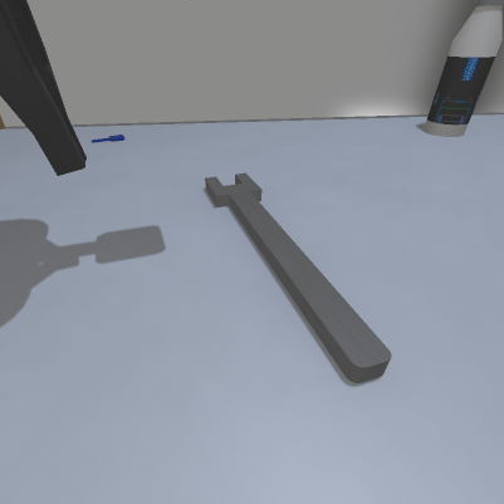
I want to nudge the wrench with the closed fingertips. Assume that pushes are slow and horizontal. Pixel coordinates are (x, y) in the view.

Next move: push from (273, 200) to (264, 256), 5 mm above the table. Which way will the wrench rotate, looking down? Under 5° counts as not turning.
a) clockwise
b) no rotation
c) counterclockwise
b
